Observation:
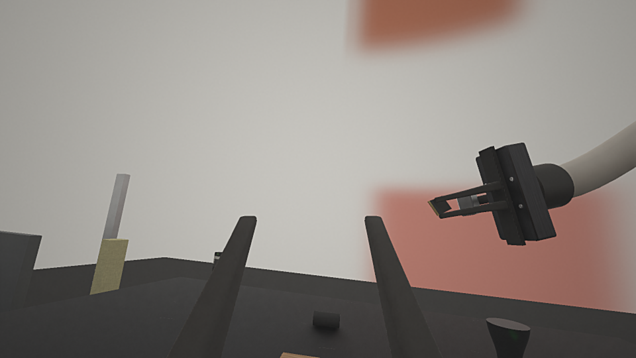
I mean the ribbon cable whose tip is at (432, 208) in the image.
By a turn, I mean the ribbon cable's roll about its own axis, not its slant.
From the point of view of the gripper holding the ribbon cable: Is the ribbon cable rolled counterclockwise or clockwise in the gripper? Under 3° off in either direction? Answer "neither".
clockwise

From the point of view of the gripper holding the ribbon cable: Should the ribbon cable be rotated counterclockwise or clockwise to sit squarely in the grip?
counterclockwise

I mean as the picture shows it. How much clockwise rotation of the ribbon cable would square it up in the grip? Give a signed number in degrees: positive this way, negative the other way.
19

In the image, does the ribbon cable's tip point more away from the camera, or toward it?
toward
